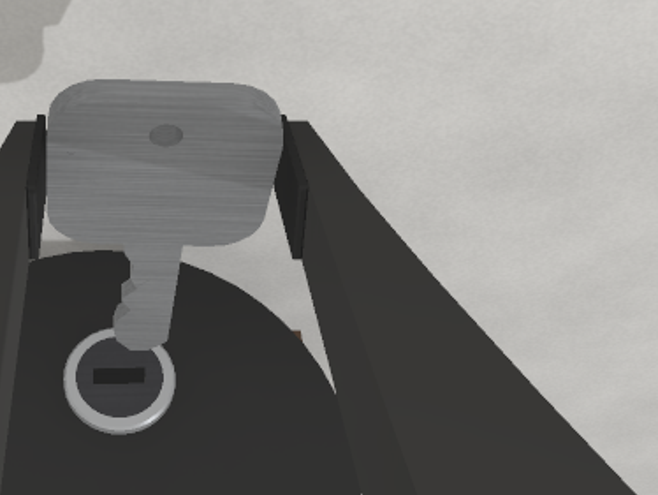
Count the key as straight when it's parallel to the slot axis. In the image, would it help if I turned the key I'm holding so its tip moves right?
Yes
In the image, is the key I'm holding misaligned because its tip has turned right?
No
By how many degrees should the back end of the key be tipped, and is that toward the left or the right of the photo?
2°, toward the left.
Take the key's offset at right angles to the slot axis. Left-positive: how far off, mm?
-2.8 mm
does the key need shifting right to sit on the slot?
no
